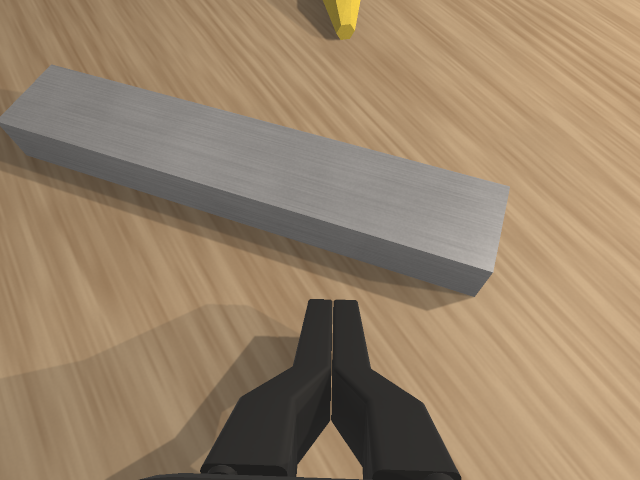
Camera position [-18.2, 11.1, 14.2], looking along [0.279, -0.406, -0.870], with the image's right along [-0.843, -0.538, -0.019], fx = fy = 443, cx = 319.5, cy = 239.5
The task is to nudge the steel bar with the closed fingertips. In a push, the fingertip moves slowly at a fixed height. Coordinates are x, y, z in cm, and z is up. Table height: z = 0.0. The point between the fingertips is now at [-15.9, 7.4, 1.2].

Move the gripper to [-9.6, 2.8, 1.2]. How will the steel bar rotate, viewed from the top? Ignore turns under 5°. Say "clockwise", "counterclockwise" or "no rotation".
counterclockwise

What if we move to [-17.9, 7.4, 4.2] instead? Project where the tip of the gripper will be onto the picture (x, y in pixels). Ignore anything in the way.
[407, 327]
